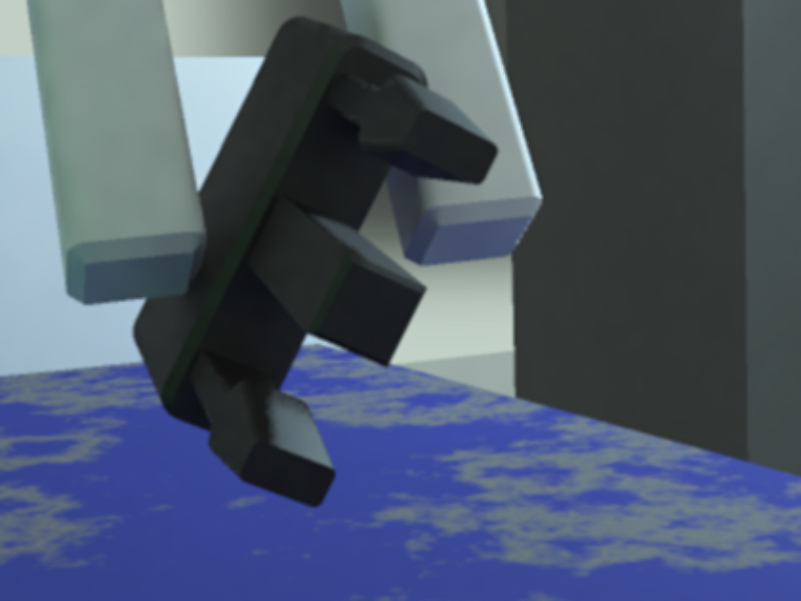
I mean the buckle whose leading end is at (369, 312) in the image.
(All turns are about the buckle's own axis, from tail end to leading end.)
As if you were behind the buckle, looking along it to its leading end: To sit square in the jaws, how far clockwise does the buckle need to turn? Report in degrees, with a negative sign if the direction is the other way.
30

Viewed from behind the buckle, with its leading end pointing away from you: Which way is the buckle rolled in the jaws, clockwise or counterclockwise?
counterclockwise

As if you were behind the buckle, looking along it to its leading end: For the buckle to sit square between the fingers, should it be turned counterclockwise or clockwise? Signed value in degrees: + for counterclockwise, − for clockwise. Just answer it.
-30

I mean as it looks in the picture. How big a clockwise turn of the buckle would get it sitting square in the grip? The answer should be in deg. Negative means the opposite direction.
-30
